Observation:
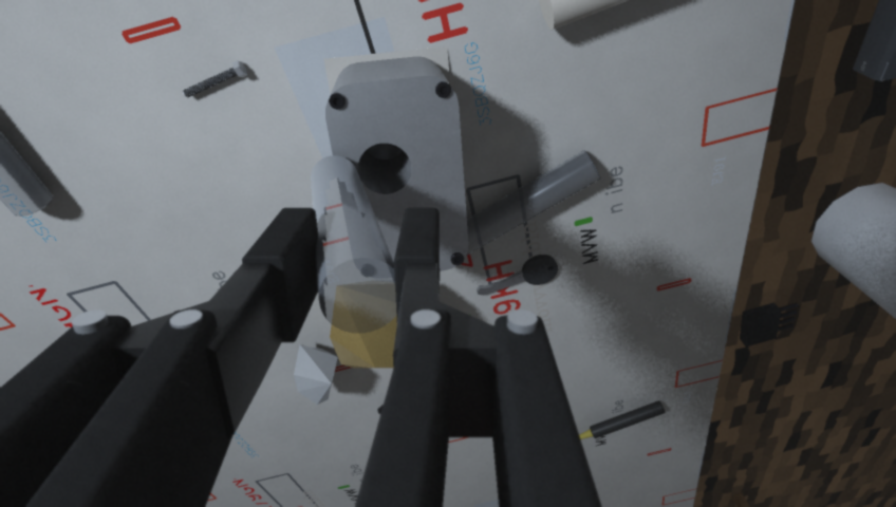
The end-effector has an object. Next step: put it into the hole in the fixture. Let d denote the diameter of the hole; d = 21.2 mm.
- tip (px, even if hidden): [334, 178]
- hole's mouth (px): [384, 169]
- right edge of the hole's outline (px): [411, 172]
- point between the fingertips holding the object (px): [362, 245]
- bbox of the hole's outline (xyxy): [357, 142, 411, 194]
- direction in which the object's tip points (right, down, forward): [-0.25, -0.38, 0.89]
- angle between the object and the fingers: 15°
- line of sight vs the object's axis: 14°
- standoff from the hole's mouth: 2.8 mm
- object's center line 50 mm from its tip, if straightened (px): [322, 233]
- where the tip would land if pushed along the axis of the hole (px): [335, 175]
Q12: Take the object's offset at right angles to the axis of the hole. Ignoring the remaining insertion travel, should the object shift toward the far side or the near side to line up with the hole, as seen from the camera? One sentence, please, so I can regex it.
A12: It should shift toward the near side.
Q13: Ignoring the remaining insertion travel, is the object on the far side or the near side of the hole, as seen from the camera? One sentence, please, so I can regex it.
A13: It is on the far side.
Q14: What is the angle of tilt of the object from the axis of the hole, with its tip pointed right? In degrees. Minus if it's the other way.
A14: -7
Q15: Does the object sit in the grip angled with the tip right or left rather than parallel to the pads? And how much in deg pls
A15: left, 15°
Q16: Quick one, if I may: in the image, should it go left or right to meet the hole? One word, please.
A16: right
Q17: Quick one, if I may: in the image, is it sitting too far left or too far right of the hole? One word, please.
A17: left
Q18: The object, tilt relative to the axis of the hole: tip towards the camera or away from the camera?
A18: away
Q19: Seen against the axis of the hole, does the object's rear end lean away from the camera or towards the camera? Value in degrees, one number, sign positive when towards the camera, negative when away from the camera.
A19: 6
